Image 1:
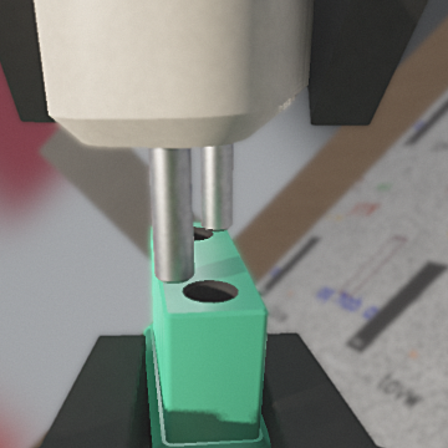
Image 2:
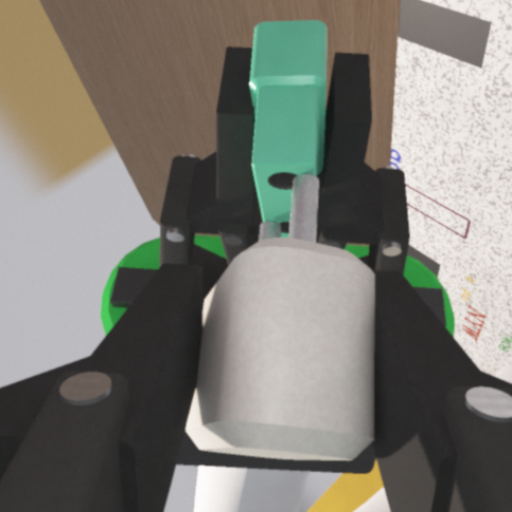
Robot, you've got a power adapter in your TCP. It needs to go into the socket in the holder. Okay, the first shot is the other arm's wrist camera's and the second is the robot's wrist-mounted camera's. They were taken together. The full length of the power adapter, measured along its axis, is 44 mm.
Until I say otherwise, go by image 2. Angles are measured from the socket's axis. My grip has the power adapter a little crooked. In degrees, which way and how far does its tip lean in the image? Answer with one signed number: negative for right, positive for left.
-2°
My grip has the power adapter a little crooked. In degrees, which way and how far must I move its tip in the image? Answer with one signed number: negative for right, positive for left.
2°
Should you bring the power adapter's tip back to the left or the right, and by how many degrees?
The left, 2°
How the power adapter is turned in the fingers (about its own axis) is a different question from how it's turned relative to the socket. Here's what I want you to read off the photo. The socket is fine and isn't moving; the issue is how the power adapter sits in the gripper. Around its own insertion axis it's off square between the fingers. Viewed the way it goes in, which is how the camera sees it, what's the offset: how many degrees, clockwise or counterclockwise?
17 degrees clockwise
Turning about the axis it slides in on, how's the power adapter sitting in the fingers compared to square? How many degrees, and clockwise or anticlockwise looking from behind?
17 degrees clockwise
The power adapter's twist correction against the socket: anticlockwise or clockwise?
The twist correction is anticlockwise.
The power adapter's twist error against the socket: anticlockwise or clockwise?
The twist error is clockwise.
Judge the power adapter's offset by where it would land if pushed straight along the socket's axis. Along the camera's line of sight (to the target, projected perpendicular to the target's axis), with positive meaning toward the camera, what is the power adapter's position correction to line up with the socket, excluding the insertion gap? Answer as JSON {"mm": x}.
{"mm": -2.0}
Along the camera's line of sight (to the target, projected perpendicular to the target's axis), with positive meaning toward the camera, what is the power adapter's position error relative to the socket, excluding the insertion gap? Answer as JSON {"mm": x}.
{"mm": 2.0}
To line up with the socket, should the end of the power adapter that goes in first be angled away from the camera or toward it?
toward
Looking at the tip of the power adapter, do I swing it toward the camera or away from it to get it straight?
Toward
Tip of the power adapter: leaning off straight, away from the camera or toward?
Away
